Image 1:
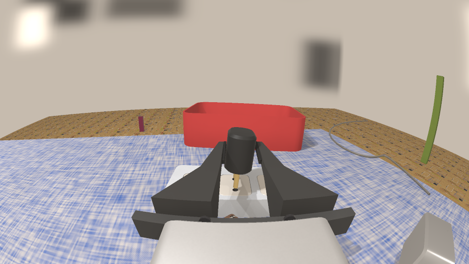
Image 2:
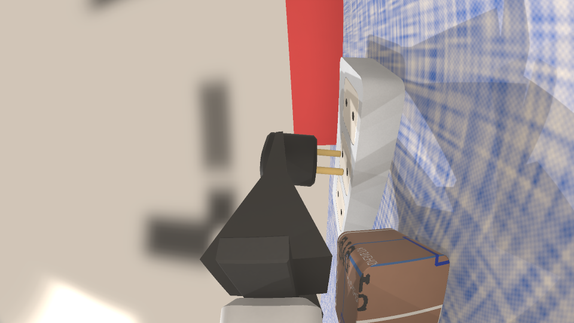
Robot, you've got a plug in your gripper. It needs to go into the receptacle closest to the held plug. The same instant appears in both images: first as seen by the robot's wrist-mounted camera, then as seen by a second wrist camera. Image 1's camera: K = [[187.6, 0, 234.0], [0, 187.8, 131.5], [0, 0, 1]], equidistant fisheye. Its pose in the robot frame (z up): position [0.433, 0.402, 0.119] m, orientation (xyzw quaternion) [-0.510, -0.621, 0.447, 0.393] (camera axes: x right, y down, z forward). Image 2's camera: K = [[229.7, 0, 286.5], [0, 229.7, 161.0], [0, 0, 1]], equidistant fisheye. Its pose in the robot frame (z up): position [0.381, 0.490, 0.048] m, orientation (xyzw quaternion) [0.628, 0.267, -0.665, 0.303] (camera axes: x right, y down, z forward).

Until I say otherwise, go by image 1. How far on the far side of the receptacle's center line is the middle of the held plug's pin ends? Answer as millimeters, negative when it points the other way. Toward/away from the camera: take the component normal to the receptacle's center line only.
-0.1
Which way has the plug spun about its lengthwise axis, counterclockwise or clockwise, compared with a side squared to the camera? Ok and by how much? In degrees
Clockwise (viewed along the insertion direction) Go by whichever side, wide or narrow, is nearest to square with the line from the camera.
4° counterclockwise
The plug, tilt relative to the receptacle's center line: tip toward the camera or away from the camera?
toward
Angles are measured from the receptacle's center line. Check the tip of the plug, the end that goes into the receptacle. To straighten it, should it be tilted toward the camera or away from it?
Away from it
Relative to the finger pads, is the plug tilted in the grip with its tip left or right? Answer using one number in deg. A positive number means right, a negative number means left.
-7
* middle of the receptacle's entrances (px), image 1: (234, 184)
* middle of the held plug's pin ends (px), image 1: (235, 182)
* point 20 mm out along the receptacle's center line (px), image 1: (235, 165)
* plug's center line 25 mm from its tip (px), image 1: (238, 158)
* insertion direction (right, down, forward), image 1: [-0.03, 0.96, 0.29]
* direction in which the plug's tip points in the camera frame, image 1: [-0.12, 0.97, 0.23]
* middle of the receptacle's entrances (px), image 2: (344, 162)
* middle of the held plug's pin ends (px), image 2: (341, 162)
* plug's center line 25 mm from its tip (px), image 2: (303, 159)
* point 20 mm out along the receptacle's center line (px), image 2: (314, 163)
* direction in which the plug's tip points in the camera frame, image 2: [0.99, 0.08, -0.07]
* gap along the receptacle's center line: 1.9 mm
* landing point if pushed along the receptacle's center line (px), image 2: (344, 162)
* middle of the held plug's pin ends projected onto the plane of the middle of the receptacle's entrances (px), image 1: (235, 184)
